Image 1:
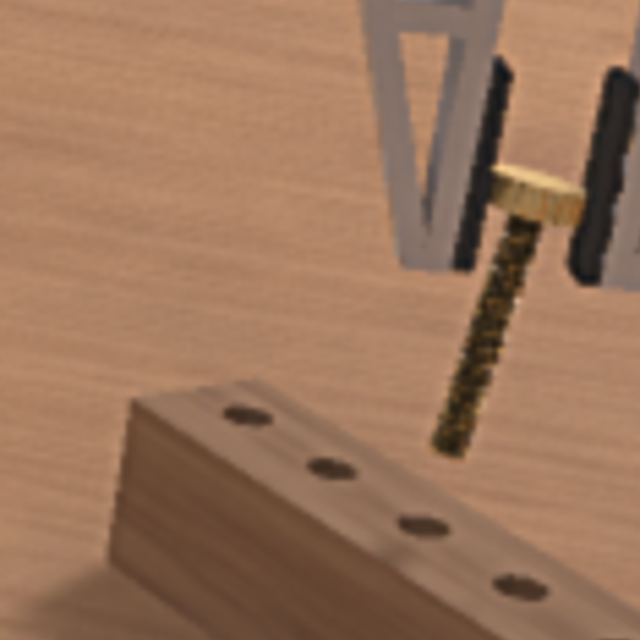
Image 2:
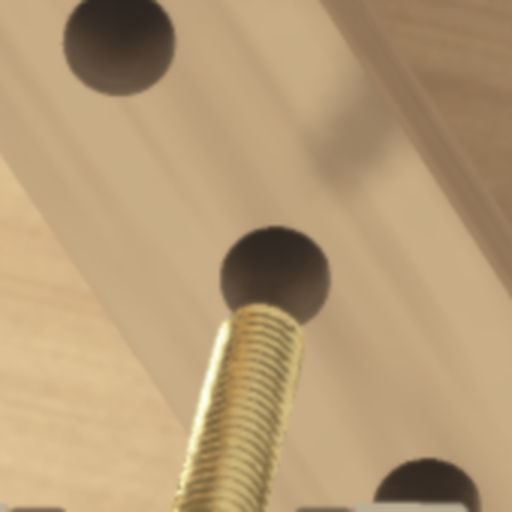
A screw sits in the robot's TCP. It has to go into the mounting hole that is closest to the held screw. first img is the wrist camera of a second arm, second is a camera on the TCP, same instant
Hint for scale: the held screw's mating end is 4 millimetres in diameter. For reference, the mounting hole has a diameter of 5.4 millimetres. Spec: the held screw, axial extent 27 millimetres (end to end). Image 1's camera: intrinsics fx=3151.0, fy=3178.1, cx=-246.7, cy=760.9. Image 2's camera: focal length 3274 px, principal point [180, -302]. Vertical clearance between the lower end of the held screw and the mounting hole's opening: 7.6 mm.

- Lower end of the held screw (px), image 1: [446, 454]
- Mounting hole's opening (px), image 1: [423, 526]
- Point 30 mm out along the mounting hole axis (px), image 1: [484, 227]
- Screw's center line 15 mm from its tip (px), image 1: [497, 302]
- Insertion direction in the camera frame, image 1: [-0.09, 0.87, 0.48]
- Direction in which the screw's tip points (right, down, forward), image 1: [-0.24, 0.90, 0.35]
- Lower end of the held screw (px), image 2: [263, 340]
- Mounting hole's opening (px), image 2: [275, 279]
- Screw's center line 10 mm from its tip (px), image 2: [233, 457]
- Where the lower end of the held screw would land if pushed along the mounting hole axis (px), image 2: [259, 279]
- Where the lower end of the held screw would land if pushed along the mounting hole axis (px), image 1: [431, 527]
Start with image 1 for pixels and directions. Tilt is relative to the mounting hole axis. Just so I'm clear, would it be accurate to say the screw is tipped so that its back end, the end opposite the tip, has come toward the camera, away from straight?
No
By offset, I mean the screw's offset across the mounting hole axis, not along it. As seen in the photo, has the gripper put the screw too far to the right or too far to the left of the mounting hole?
It has put it too far to the right.
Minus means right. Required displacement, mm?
0.7 mm
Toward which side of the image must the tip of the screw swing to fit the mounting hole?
Right
